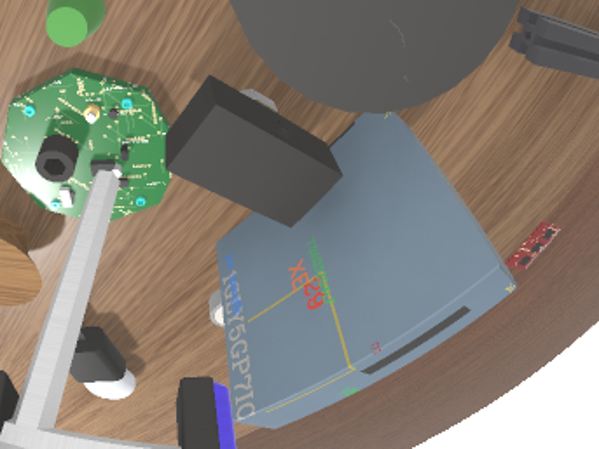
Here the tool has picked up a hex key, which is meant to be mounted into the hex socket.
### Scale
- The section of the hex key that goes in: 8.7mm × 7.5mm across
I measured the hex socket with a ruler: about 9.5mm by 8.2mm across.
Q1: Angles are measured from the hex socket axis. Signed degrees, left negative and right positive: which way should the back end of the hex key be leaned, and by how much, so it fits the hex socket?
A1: +5°
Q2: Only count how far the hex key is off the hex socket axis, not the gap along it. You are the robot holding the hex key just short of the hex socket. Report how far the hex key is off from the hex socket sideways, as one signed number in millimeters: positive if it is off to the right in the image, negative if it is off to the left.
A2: +19 mm
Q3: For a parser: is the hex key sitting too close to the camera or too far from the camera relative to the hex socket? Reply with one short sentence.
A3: It is too close to the camera.
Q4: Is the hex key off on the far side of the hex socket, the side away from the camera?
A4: No
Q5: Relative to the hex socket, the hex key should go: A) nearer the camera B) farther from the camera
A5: B
